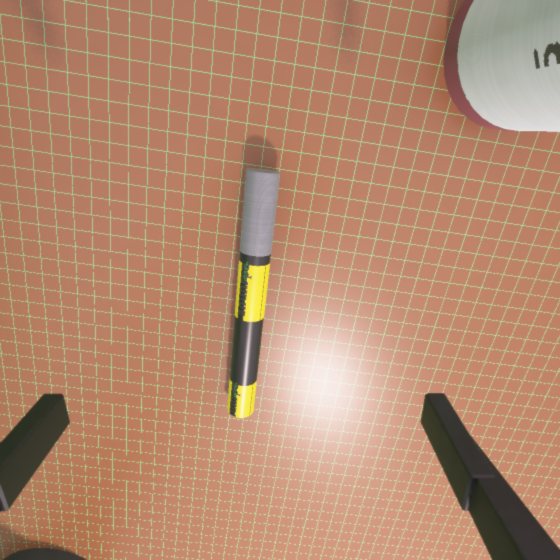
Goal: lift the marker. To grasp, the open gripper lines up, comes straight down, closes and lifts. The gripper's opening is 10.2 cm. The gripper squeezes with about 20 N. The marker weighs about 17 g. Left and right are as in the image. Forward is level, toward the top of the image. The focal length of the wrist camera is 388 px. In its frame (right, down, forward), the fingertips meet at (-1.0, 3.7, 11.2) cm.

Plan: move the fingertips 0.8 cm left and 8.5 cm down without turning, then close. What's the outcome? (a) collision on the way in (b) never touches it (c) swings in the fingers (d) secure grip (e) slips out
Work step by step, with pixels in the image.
Open fingertips: (140, 292) and (347, 292)
Their height above the table: 2.2 cm
Way in: clear.
Between the pads: nothing. They close 0.6 cm short of it.
Answer: b
